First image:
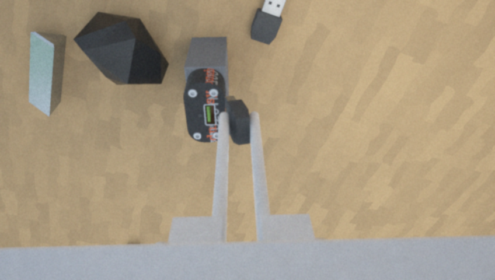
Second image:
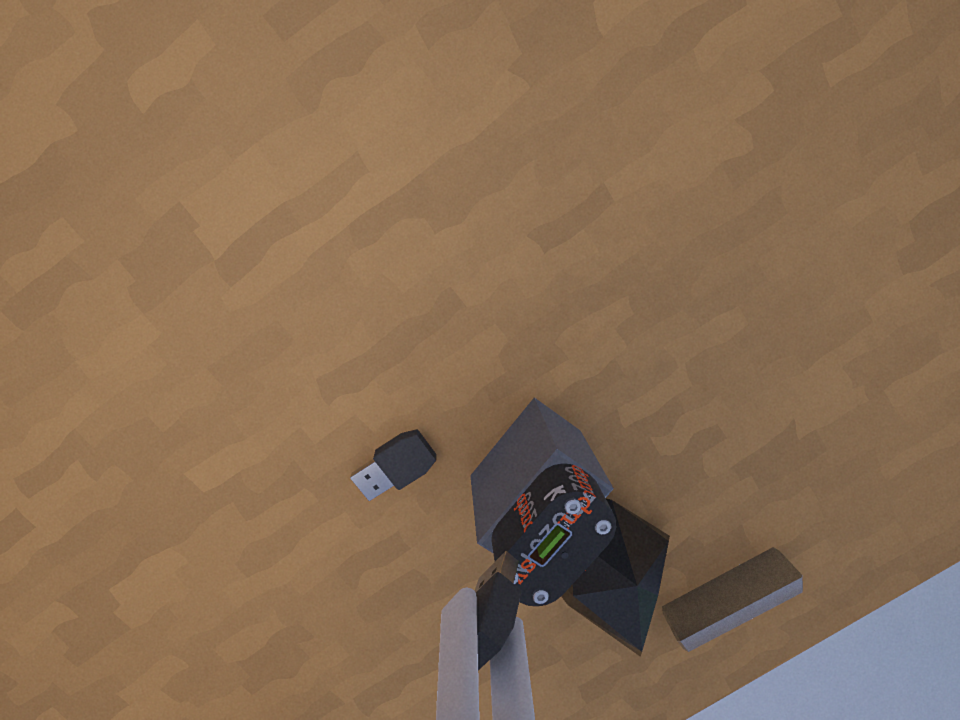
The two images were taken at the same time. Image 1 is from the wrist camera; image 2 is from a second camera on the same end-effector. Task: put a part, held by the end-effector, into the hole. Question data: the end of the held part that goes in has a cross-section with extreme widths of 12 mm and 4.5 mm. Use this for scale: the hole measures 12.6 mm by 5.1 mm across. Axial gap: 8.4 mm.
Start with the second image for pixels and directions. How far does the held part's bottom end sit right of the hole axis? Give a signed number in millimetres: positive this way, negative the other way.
-14.9

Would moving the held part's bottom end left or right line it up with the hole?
right

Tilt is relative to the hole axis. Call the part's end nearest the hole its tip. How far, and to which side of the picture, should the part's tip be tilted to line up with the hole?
15° to the left

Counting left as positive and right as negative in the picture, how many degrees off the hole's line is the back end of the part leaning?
15°

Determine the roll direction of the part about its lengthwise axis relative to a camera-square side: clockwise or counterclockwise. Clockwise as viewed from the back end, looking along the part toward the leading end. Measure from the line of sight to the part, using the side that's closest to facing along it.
clockwise
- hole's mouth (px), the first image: (210, 114)
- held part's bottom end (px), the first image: (229, 106)
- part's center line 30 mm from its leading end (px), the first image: (243, 131)
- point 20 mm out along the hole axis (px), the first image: (207, 136)
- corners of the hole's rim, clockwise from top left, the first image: (204, 105), (214, 104), (215, 124), (206, 124)
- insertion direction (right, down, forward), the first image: [-0.03, -0.60, 0.80]
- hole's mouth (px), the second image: (549, 545)
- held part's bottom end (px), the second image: (498, 569)
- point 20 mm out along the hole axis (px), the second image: (564, 592)
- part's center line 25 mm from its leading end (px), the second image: (478, 638)
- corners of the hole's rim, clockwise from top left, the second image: (557, 524), (571, 533), (542, 565), (528, 556)
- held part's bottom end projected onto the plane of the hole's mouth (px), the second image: (495, 550)
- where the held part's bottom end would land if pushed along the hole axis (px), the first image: (230, 98)

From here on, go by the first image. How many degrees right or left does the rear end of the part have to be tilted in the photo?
11° left.

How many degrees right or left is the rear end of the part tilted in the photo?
11° right.

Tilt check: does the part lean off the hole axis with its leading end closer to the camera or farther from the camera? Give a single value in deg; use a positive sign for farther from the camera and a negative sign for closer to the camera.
11
